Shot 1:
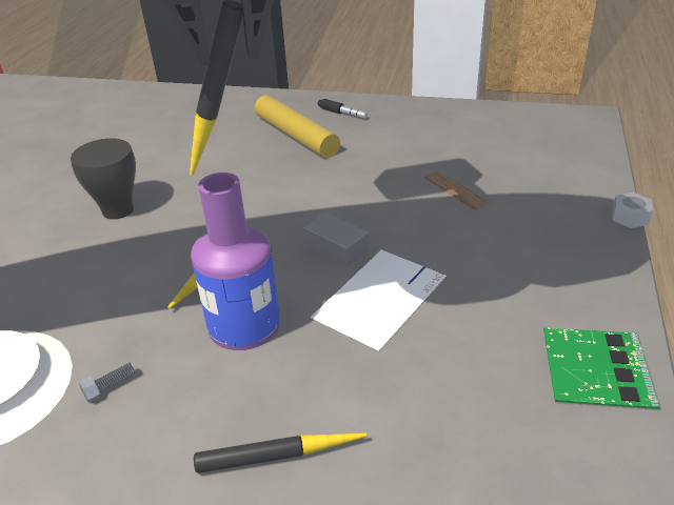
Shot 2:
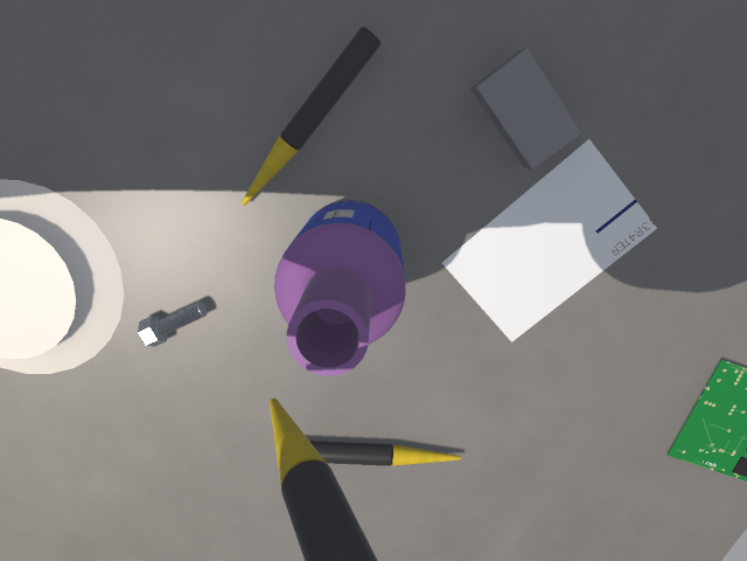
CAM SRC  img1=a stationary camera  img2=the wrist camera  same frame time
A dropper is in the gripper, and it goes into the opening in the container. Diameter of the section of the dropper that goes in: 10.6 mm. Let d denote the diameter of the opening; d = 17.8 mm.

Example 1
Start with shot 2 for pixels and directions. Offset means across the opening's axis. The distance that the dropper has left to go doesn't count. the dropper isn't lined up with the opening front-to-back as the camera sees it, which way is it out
back, away from the camera
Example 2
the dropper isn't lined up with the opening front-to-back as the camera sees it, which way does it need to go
forward, toward the camera
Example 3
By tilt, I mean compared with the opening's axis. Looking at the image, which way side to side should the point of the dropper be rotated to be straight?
Right
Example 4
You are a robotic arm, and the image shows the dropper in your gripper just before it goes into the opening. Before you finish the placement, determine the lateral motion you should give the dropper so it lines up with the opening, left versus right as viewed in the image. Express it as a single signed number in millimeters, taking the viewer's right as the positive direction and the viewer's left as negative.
+8.5 mm
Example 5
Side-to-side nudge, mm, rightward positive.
8.5 mm
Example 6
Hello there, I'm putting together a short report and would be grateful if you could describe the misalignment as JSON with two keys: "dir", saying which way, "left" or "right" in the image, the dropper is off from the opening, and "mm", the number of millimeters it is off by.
{"dir": "left", "mm": 8.5}
